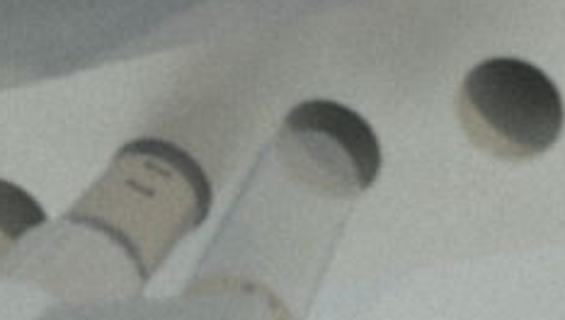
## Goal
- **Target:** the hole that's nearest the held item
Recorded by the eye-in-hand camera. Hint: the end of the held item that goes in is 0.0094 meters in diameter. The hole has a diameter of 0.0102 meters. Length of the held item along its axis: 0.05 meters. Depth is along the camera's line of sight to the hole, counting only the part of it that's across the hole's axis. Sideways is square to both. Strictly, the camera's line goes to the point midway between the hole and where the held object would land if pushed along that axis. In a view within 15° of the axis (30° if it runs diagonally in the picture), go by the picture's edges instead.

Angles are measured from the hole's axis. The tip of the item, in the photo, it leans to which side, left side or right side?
left
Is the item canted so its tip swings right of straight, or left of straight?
Left
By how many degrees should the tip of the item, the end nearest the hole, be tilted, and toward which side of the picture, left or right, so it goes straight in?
5° to the right
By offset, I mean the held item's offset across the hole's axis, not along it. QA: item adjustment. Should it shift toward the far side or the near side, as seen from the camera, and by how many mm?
Far side, 3 mm
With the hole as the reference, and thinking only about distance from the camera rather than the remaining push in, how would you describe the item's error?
Closer to the camera than the target
